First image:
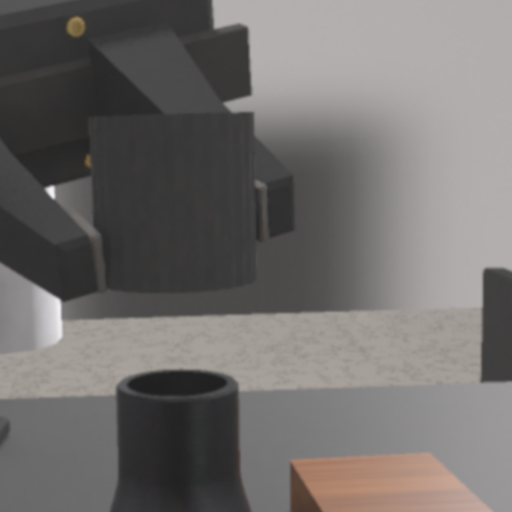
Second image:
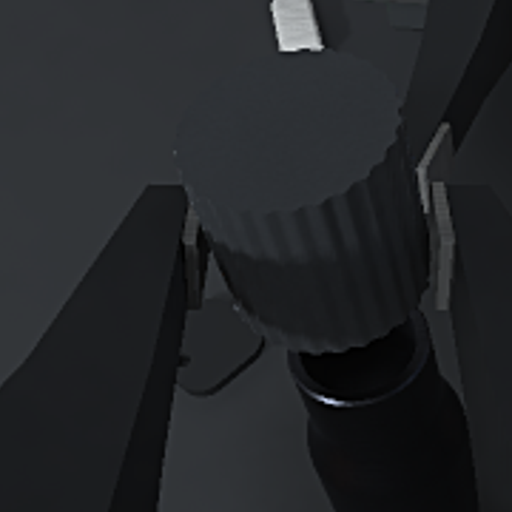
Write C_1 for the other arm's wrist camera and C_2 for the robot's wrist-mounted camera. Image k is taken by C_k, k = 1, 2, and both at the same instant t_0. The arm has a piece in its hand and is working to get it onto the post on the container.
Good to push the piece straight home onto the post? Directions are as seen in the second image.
Yes. It's lined up and straight, so push it straight on.
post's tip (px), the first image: (177, 383)
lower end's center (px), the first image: (176, 280)
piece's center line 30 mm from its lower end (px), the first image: (171, 118)
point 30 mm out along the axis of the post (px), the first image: (173, 226)
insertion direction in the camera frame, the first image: [0.03, 0.99, 0.15]
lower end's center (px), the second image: (331, 269)
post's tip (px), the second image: (357, 343)
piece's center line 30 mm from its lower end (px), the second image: (286, 128)
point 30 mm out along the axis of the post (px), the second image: (319, 225)
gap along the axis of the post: 19.8 mm
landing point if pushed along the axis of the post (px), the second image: (355, 343)
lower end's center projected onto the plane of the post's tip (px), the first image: (178, 382)
